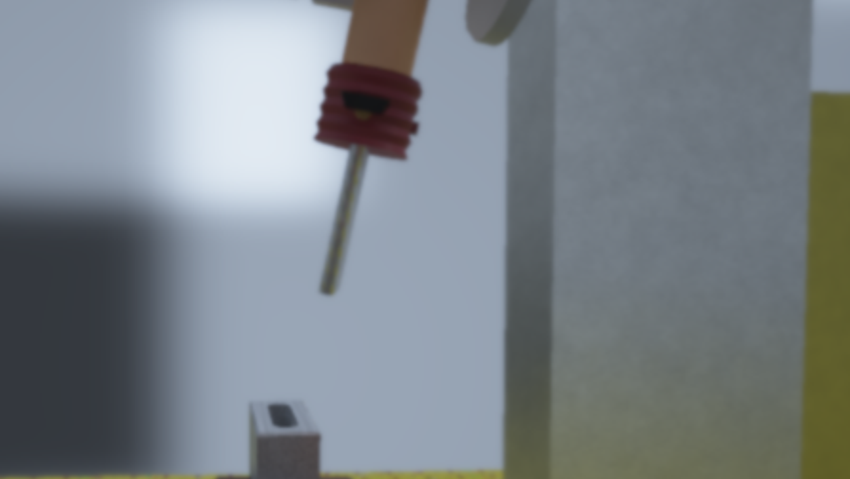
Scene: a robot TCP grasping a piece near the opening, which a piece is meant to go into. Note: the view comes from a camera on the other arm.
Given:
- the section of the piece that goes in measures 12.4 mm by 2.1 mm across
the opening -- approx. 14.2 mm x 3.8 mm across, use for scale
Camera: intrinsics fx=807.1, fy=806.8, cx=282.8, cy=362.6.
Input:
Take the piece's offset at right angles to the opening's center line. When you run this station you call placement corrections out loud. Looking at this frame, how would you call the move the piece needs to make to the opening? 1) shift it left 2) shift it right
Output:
1
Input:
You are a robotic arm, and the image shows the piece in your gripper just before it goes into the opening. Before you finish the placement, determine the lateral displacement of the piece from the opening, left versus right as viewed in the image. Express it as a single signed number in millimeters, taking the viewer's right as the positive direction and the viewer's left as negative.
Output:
+7 mm
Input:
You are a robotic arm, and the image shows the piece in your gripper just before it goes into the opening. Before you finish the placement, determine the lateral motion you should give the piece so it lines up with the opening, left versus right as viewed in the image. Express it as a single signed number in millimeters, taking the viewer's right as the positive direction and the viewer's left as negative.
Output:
-7 mm
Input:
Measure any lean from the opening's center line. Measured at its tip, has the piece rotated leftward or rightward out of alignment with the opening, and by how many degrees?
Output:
Leftward, 12°
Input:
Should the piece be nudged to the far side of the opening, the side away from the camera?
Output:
Yes
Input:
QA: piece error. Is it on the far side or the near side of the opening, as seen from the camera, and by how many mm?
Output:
Near side, 6 mm
